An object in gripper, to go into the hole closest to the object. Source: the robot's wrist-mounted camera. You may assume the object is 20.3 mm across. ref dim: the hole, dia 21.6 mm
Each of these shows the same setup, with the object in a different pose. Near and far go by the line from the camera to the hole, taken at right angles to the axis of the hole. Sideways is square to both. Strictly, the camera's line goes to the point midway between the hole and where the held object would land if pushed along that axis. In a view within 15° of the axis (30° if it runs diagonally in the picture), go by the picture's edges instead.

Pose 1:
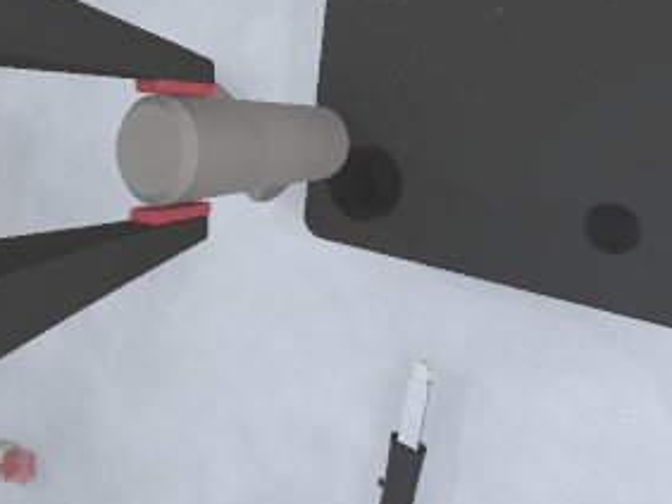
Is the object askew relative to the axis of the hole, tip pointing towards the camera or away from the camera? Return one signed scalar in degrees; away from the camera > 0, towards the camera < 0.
0
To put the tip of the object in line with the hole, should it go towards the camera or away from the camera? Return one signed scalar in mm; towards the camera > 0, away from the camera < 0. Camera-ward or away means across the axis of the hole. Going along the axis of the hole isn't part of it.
11.0
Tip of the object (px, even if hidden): (318, 142)
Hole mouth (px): (363, 182)
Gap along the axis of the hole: 1.7 mm

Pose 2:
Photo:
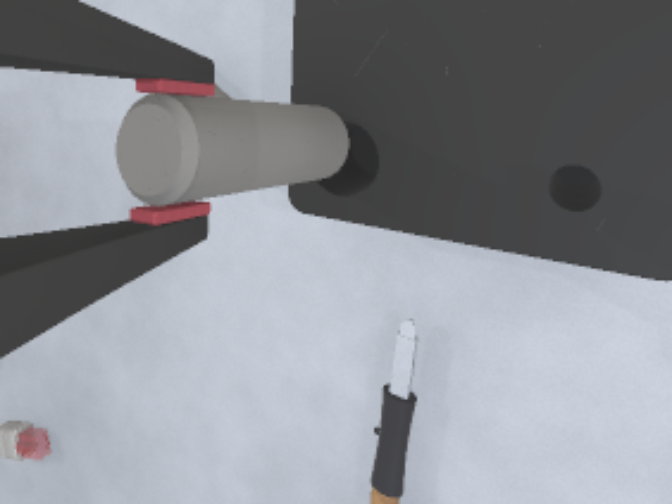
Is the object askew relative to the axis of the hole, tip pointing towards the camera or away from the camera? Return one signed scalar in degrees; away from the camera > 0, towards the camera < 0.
0
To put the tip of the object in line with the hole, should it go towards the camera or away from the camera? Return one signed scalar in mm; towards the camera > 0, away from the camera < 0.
4.0
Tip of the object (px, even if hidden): (318, 142)
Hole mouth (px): (342, 158)
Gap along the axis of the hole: 3.1 mm

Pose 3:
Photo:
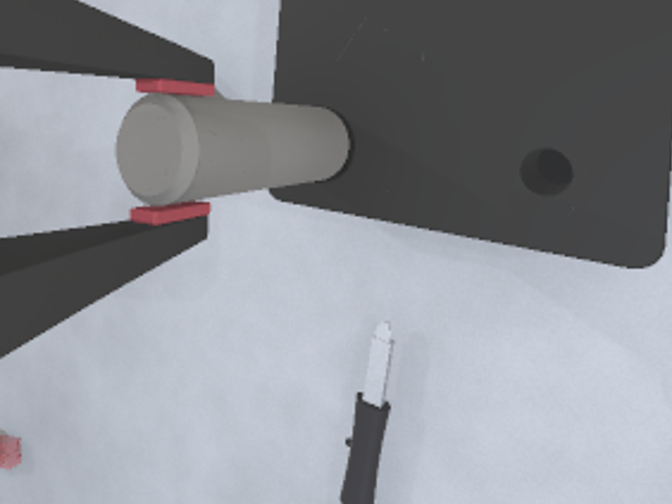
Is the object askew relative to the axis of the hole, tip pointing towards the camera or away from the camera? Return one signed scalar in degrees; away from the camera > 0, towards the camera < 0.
0
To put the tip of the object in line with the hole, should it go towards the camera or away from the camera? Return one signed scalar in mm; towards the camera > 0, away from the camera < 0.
0.1
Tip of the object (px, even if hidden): (318, 143)
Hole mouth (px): (319, 144)
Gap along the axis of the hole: 0.2 mm

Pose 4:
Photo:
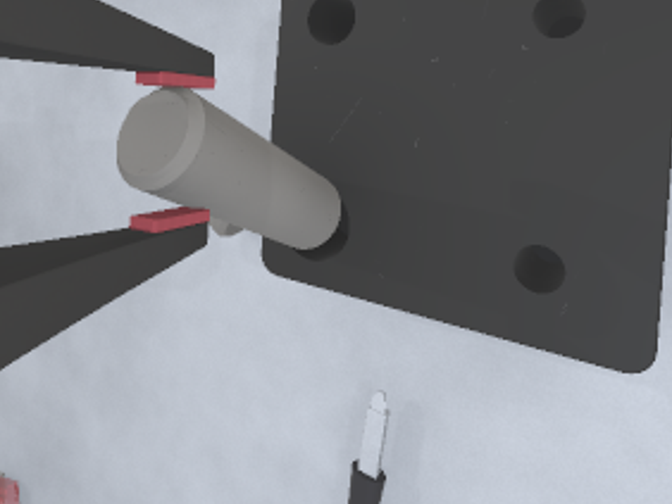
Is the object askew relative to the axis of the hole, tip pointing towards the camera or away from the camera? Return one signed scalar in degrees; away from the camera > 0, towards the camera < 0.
8
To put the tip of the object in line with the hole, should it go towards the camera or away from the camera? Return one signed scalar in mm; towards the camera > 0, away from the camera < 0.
-1.7
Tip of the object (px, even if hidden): (309, 212)
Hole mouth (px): (314, 222)
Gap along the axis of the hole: 4.1 mm

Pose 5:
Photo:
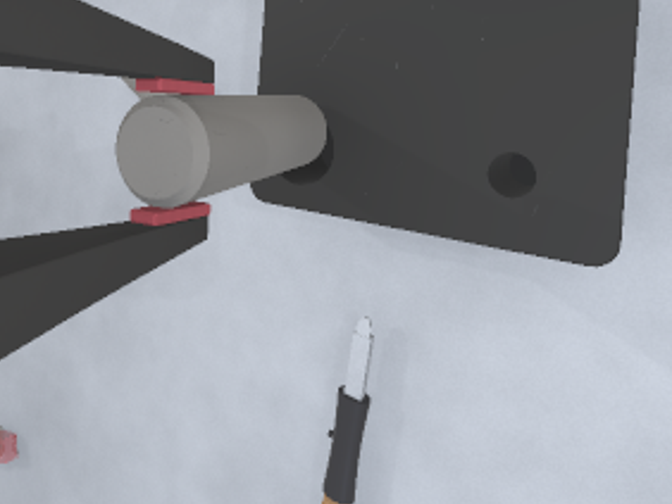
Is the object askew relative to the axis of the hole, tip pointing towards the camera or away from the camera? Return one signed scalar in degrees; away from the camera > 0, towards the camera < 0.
8
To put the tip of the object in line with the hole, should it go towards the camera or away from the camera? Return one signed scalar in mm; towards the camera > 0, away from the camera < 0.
-0.7
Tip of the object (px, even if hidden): (295, 130)
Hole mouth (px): (301, 148)
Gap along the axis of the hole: 3.9 mm

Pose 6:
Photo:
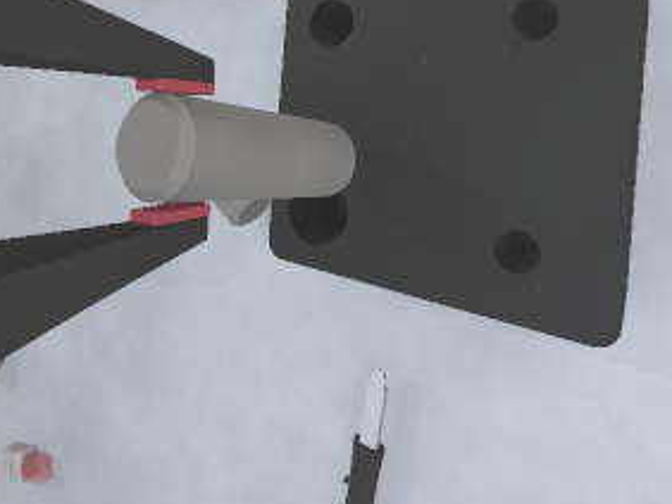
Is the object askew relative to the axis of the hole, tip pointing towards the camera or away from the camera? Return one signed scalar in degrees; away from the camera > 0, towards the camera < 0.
1
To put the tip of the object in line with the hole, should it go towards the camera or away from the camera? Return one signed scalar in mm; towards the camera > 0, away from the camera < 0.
-13.7
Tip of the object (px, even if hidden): (326, 159)
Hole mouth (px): (316, 210)
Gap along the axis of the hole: 12.3 mm

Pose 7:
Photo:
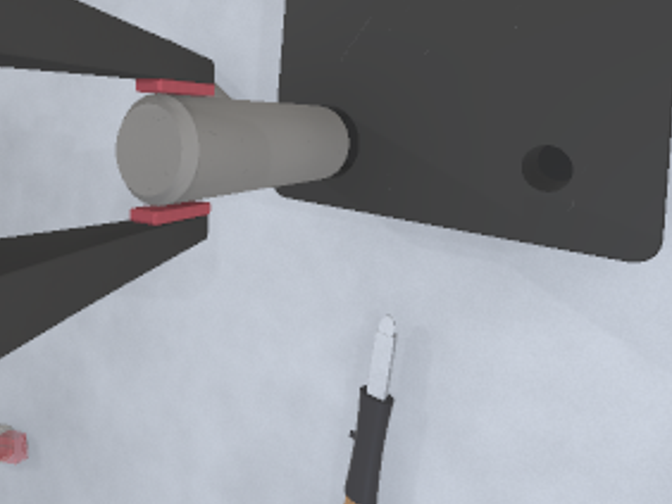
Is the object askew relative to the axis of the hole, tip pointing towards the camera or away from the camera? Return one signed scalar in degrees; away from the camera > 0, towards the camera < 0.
0
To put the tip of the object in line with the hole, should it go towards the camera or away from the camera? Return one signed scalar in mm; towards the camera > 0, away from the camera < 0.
0.0
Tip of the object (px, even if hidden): (318, 142)
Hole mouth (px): (324, 142)
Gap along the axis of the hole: 3.3 mm

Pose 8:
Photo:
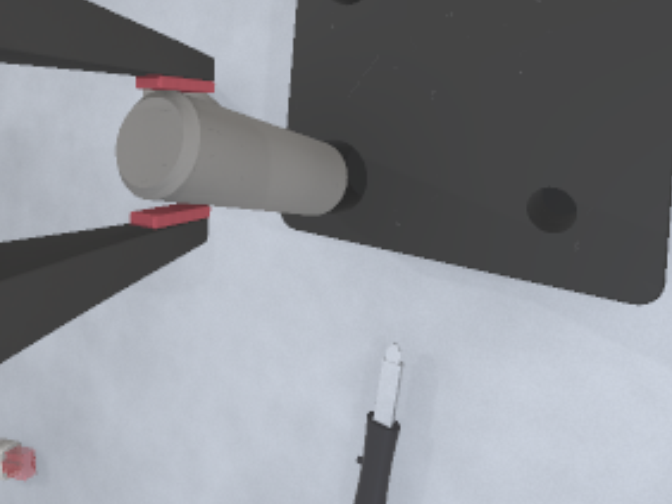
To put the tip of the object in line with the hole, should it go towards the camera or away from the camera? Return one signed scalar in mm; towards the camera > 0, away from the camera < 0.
0.6
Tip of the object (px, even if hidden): (316, 178)
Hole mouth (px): (332, 176)
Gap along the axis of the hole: 8.7 mm
